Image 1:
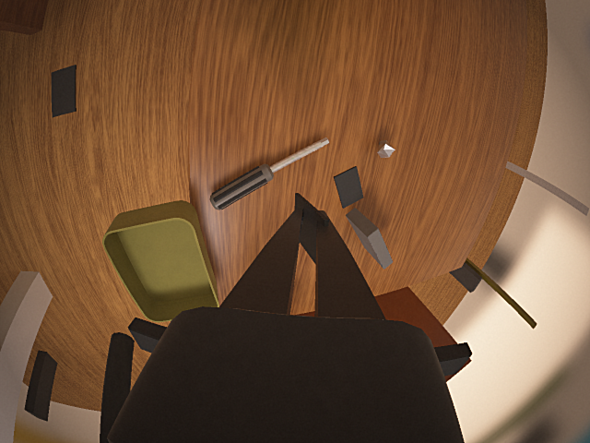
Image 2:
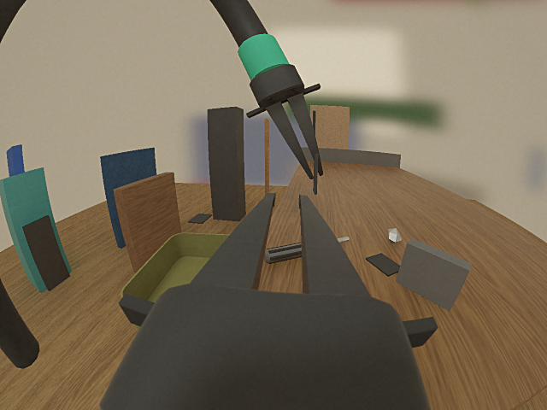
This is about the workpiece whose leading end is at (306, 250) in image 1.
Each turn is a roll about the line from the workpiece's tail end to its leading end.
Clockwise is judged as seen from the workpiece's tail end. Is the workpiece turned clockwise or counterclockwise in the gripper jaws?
Counterclockwise

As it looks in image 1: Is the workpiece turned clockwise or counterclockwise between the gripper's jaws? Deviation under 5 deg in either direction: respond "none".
Counterclockwise

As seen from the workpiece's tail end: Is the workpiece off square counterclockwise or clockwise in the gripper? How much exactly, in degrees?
24 deg counterclockwise
